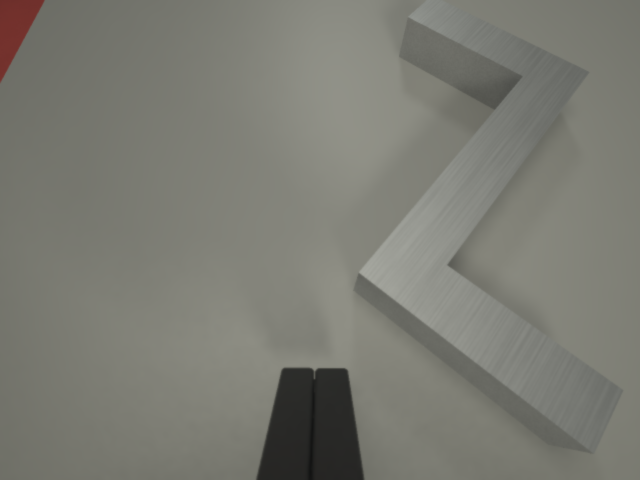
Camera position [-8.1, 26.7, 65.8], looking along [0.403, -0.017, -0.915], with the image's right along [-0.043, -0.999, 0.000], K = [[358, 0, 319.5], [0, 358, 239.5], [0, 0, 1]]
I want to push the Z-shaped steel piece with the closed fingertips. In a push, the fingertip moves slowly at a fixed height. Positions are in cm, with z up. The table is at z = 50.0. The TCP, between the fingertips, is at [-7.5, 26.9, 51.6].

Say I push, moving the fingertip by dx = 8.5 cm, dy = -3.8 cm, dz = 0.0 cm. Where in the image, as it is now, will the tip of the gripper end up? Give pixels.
[390, 182]

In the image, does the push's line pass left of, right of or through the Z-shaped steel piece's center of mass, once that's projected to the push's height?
Left of it

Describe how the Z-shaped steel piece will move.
It slides, and turns clockwise by about 15° (seen from above).

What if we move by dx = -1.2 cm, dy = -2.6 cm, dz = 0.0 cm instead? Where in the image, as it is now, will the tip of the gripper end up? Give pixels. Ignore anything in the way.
[389, 413]

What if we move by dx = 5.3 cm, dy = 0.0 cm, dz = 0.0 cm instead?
[310, 248]
